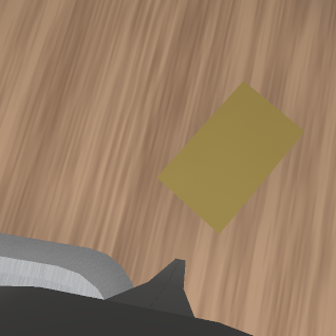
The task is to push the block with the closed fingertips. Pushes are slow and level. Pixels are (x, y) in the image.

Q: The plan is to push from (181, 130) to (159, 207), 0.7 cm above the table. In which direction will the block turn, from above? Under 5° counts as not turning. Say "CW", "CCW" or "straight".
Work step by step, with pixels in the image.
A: In the image, it goes mostly down.
The center of mass is at (230, 155).
The push's line passes left of the center of mass.
Pushing down, left of the center of mass, turns it counterclockwise.
Answer: CCW
